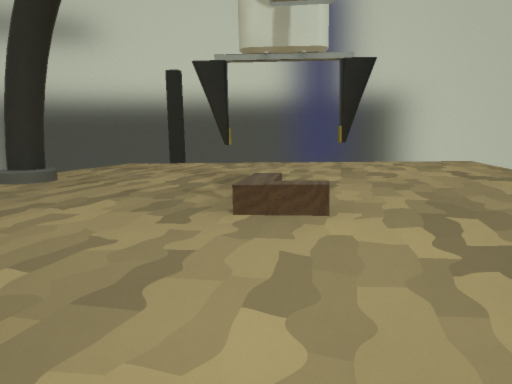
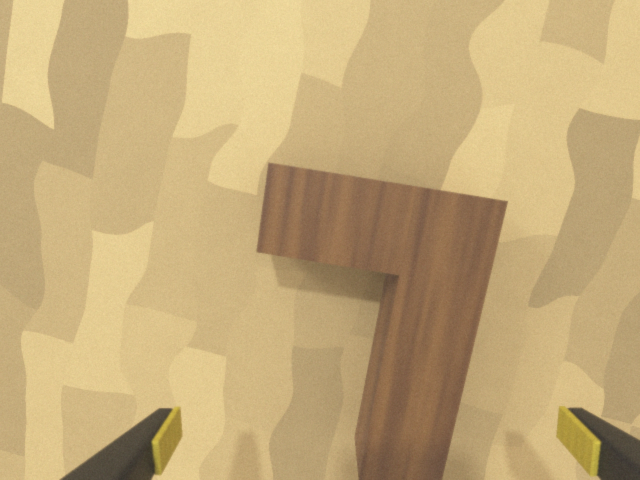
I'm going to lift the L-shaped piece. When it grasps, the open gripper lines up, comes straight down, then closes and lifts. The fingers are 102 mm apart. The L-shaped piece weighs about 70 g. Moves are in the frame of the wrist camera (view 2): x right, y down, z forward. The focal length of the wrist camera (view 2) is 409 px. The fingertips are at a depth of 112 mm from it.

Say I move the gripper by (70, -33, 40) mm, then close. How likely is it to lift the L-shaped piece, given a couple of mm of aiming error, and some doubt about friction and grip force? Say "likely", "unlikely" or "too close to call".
unlikely
